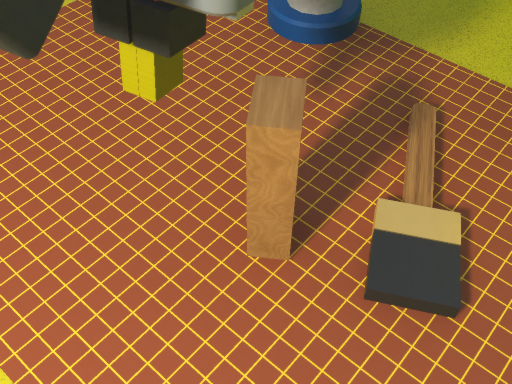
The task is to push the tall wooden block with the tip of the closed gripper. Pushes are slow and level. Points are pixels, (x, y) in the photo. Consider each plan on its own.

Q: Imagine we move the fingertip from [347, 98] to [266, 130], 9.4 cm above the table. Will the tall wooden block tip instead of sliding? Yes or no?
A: Yes

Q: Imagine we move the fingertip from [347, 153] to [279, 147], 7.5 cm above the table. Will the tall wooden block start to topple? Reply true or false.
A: true
